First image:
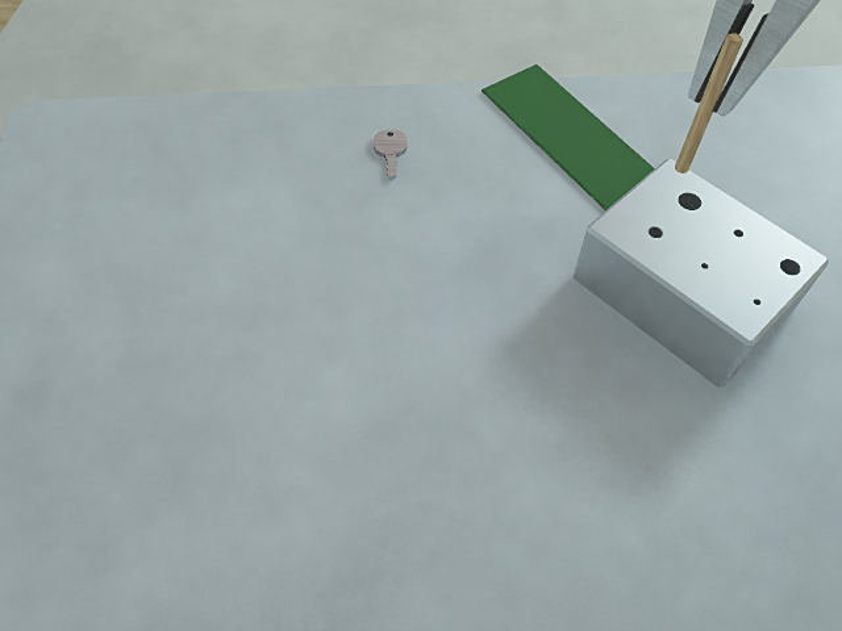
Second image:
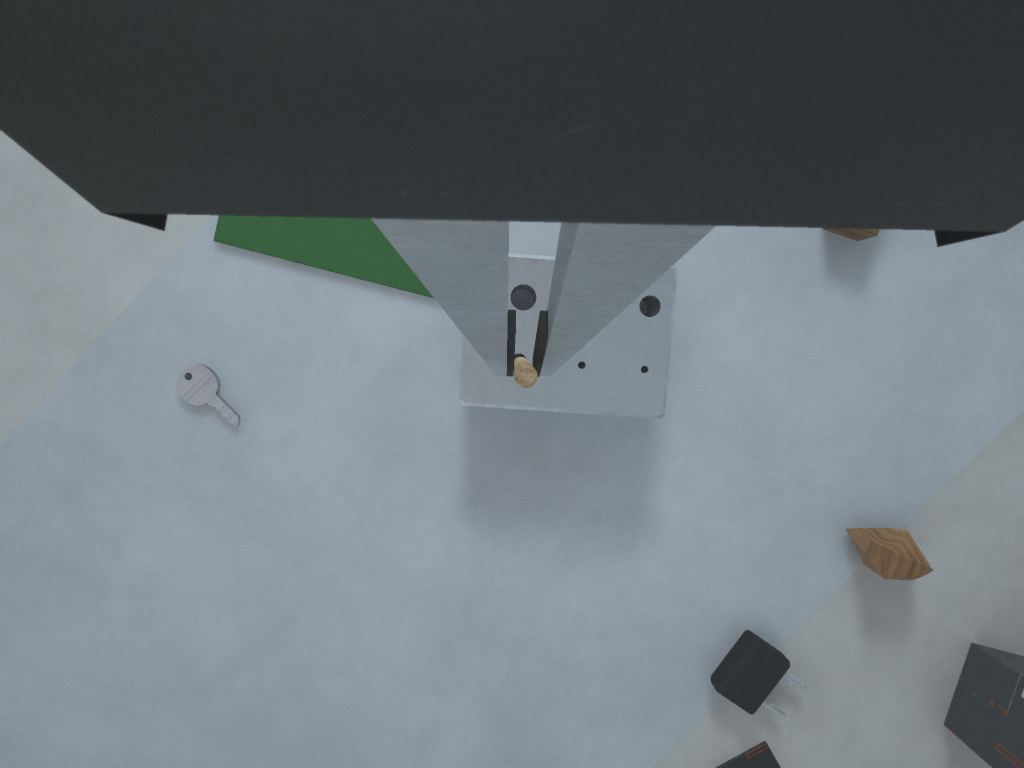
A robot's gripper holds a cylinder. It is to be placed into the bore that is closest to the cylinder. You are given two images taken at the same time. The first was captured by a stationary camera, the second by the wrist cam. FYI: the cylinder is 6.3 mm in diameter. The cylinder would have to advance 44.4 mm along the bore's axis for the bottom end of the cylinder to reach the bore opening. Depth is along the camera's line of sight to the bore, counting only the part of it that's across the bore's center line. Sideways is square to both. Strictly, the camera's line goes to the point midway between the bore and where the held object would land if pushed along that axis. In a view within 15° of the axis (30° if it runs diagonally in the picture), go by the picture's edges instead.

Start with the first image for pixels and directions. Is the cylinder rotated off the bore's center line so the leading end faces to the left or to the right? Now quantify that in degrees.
0°

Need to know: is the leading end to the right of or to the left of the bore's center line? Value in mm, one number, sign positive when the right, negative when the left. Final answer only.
-0.1
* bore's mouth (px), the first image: [655, 232]
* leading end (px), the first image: [681, 169]
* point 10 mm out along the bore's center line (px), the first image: [661, 219]
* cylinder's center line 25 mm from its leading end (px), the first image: [698, 128]
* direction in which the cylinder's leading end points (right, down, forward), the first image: [-0.01, 0.54, 0.84]
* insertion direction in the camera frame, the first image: [-0.01, 0.54, 0.84]
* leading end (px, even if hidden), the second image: [520, 364]
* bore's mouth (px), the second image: [518, 360]
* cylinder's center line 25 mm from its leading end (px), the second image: [522, 368]
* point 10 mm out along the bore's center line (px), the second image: [519, 361]
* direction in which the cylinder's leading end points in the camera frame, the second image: [-0.01, -0.08, 1.00]
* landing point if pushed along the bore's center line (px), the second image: [518, 360]
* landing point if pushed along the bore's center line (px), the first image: [655, 231]
